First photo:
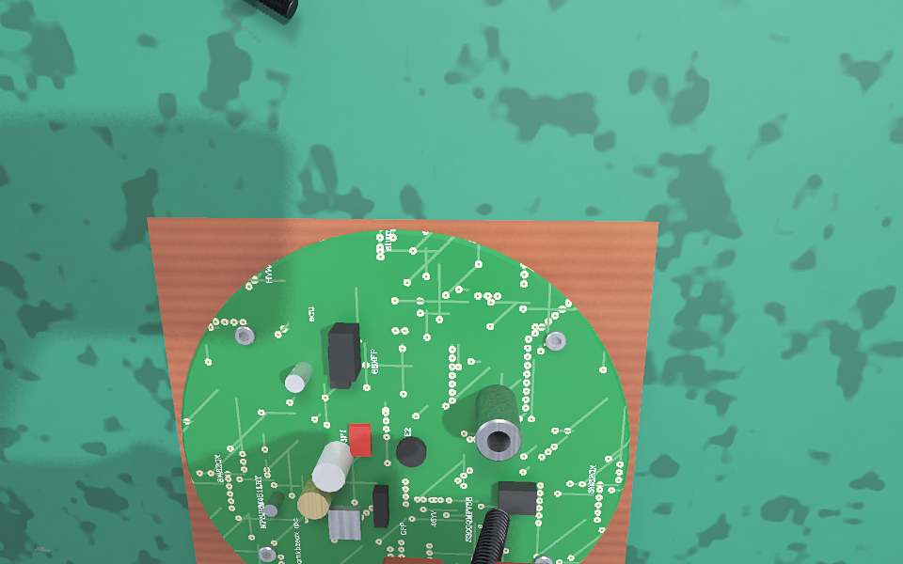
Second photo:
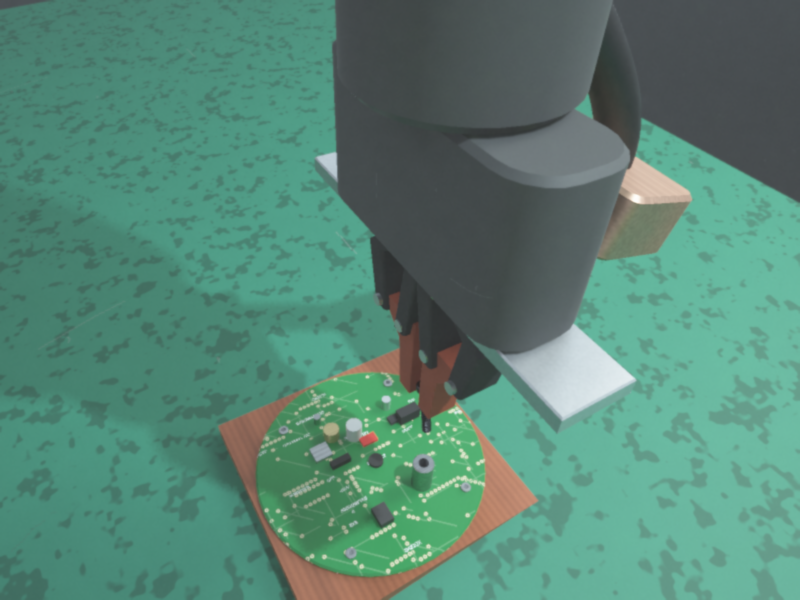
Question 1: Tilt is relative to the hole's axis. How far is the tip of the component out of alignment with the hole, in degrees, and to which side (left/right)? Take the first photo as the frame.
12 degrees, right
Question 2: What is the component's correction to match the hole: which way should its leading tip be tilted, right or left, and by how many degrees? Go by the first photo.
Left, 12 degrees
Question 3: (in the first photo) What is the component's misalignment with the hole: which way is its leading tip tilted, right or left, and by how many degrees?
Right, 12 degrees
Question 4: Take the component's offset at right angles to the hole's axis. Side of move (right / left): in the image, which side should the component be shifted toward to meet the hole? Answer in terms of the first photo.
Right
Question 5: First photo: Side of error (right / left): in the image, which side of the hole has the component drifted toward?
Left
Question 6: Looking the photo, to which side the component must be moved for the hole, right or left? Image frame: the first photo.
Right
